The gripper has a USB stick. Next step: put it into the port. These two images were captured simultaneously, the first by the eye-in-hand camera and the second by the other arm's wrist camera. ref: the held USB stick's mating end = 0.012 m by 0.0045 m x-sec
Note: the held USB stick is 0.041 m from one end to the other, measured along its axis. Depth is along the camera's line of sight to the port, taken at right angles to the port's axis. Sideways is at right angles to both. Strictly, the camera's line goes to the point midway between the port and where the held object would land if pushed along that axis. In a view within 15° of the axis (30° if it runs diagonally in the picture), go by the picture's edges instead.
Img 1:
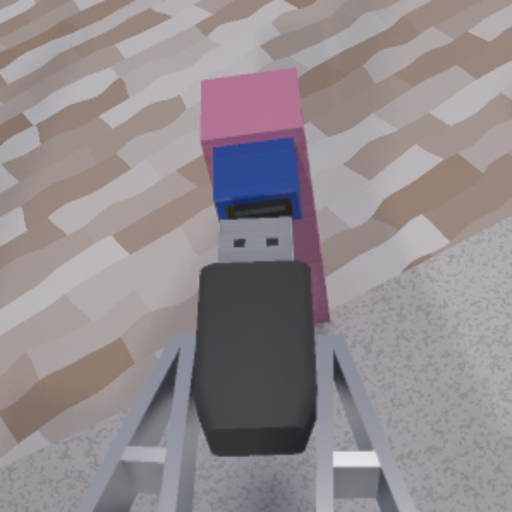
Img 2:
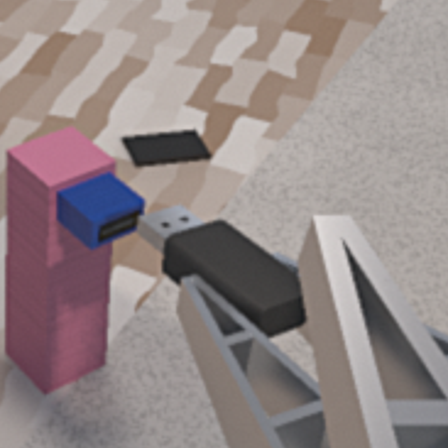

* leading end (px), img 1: (256, 227)
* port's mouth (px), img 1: (259, 211)
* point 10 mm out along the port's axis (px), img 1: (261, 252)
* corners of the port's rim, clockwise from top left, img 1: (224, 206), (290, 197), (293, 215), (228, 223)
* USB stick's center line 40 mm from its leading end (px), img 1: (256, 436)
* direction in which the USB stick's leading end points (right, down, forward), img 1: [-0.06, -0.66, 0.75]
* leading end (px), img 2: (158, 218)
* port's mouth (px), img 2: (119, 225)
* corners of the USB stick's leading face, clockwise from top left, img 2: (137, 216), (180, 203), (178, 220), (136, 233)
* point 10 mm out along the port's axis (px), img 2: (146, 248)
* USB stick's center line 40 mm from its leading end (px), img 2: (281, 315)
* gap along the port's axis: 12.9 mm
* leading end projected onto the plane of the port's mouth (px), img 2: (123, 190)
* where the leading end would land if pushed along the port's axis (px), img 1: (253, 172)
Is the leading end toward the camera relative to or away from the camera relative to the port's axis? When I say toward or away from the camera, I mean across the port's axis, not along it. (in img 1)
toward
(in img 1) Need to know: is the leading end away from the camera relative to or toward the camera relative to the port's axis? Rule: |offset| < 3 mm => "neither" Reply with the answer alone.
toward
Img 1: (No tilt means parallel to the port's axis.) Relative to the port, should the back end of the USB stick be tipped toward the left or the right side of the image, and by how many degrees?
Toward the right side, 3 degrees
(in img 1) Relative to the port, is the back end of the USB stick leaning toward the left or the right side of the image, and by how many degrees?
Toward the left side, 3 degrees
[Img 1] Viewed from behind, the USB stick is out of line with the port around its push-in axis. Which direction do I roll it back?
Counterclockwise
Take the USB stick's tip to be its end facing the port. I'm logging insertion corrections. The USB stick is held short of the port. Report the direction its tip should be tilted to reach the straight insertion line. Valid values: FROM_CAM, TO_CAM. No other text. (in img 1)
TO_CAM
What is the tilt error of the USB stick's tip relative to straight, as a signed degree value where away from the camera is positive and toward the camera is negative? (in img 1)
+3°
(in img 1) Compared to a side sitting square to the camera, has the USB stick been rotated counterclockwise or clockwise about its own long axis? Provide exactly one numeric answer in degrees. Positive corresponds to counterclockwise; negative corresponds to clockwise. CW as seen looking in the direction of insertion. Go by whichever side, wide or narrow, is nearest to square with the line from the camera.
4
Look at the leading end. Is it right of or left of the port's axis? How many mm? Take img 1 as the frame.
left, 0.6 mm
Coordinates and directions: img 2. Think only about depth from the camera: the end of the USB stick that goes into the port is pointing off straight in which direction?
Away from the camera
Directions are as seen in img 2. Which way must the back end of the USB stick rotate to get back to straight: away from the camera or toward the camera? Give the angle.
Away from the camera, 4°
